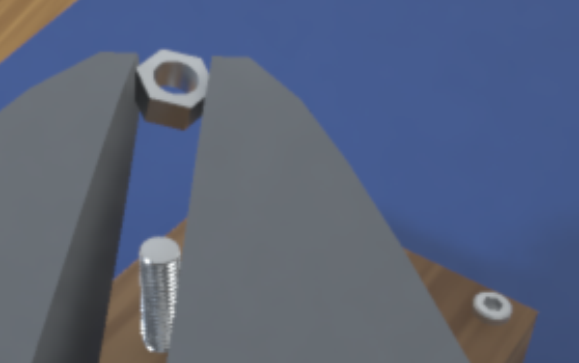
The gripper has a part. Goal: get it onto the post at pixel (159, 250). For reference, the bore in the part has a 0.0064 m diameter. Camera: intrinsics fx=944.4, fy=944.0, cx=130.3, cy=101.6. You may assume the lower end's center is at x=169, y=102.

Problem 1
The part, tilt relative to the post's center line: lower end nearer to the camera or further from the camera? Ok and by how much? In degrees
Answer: further, 13 deg

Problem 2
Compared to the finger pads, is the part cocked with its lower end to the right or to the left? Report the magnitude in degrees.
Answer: left, 12 deg

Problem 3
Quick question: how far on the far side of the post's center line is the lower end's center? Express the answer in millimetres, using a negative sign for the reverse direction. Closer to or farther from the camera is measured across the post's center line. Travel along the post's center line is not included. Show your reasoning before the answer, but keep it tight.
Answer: Lower end at x=169, y=102, post at x=159, y=250
Gap along the axis ≈ 18.6 mm
Pushed straight on, it lands at x=170, y=204
Its miss has a component of 45.4 px further from the camera
Scale that way ≈ 4.6 px/mm
Offset = 45.4 / 4.6 = 9.9 mm
Final answer: 9.9

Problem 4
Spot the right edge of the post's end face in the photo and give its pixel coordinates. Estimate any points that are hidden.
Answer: x=180, y=249

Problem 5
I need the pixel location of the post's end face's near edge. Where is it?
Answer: x=159, y=264

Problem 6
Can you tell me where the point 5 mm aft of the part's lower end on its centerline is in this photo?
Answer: x=176, y=78

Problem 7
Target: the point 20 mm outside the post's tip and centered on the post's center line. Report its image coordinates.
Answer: x=157, y=137
